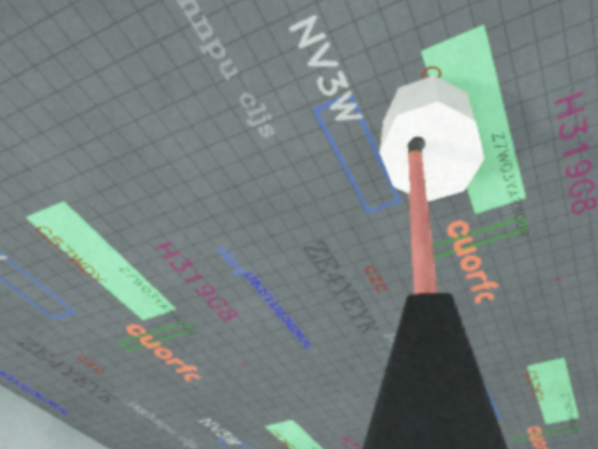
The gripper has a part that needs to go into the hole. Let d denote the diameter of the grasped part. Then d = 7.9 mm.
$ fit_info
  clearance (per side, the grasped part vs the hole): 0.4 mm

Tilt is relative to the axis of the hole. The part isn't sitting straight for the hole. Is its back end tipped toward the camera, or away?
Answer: Away
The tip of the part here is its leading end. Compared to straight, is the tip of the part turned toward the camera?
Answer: Yes
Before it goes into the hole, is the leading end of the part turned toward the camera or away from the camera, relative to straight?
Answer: toward
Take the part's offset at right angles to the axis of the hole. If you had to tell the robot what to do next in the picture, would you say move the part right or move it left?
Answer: I'd say move it right.
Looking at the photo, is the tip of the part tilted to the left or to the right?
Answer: To the left.
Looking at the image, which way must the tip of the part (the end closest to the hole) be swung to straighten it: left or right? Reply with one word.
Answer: right
